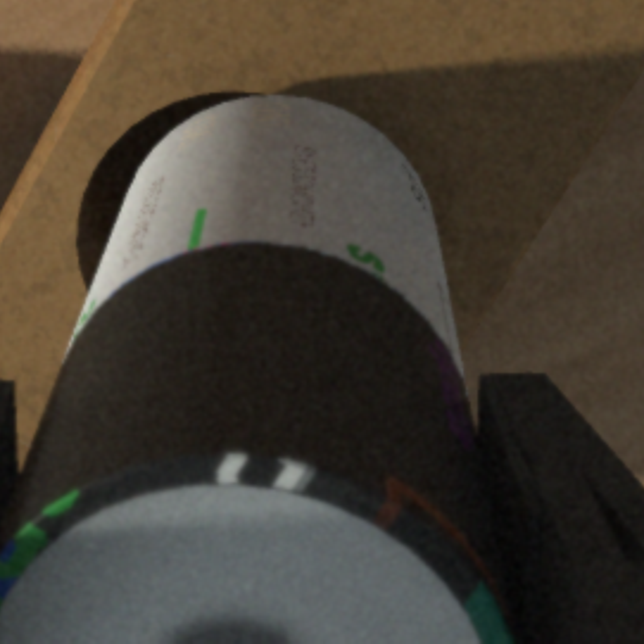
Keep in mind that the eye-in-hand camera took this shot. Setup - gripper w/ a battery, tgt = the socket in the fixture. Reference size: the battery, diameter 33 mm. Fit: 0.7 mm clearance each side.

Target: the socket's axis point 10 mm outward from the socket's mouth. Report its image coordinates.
(232, 287)
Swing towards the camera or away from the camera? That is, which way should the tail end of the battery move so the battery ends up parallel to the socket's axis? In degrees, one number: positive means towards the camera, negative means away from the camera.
0
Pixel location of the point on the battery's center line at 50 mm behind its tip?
(247, 582)
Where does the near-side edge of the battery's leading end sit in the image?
(282, 94)
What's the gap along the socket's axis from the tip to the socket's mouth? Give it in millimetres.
3.8 mm
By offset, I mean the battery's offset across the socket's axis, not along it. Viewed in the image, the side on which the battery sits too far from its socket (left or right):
Right
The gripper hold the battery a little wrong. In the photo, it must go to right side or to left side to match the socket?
Left side
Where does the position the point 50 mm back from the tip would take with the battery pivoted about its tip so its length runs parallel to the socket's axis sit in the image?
(279, 581)
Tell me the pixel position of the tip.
(277, 244)
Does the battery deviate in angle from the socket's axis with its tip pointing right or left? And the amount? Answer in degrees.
right, 2°
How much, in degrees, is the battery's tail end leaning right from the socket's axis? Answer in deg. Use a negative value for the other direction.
-2
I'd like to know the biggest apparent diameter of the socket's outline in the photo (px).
319 px
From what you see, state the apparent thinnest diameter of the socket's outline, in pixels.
295 px
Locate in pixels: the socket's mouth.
(235, 243)
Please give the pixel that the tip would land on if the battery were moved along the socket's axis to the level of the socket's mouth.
(277, 229)
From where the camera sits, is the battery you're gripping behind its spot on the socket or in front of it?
In front
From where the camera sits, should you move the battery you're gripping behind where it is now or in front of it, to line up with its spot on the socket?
Behind
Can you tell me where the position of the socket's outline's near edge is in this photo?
(239, 91)
